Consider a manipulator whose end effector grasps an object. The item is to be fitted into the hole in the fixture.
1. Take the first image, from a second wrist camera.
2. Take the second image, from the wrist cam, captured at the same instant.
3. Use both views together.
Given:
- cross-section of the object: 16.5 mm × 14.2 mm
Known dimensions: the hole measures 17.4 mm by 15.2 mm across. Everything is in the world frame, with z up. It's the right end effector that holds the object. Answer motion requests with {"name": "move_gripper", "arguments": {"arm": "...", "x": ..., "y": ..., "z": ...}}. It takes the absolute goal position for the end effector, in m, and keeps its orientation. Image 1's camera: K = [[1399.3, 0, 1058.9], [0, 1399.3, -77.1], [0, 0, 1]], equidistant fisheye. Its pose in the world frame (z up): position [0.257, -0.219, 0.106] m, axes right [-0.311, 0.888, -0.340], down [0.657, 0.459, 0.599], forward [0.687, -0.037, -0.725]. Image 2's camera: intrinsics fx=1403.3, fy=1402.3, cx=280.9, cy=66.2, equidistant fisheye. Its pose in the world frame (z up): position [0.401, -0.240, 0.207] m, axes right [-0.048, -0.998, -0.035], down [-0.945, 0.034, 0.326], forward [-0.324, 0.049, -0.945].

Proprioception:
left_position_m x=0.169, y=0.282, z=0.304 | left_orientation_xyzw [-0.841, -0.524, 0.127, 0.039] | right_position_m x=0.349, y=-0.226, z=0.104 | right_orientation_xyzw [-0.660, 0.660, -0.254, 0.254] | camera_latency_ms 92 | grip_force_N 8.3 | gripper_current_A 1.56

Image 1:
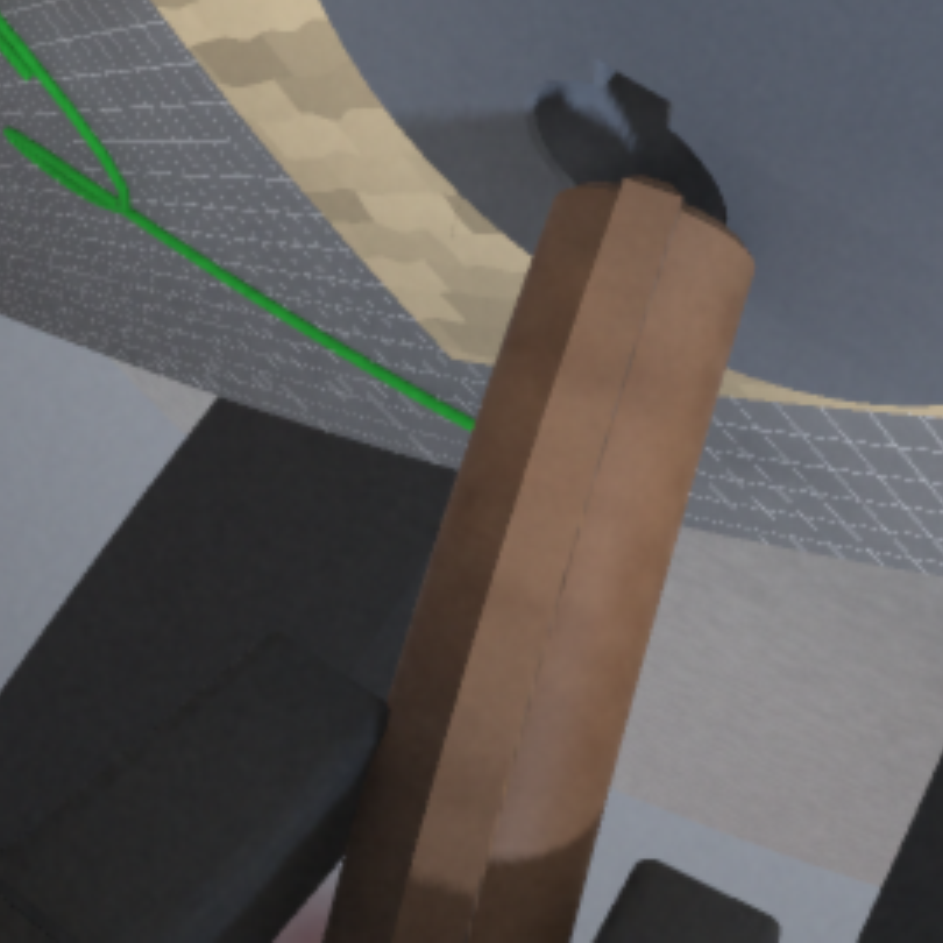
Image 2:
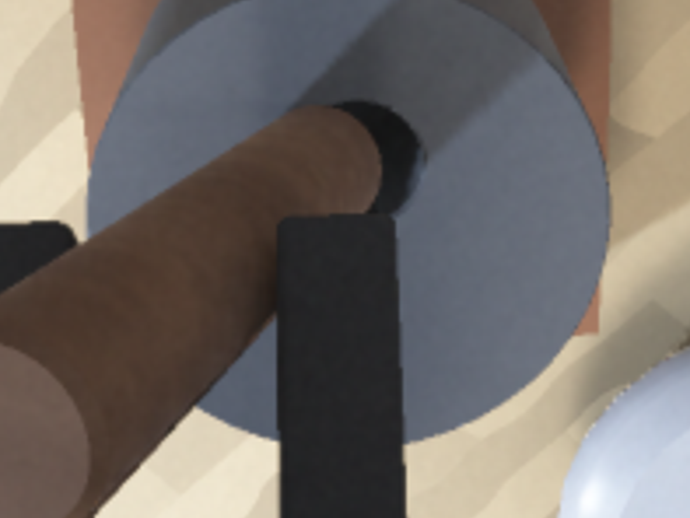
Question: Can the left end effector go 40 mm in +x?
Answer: {"name": "move_gripper", "arguments": {"arm": "left", "x": 0.209, "y": 0.282, "z": 0.304}}
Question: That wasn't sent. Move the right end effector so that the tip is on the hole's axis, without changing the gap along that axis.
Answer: {"name": "move_gripper", "arguments": {"arm": "right", "x": 0.348, "y": -0.230, "z": 0.104}}
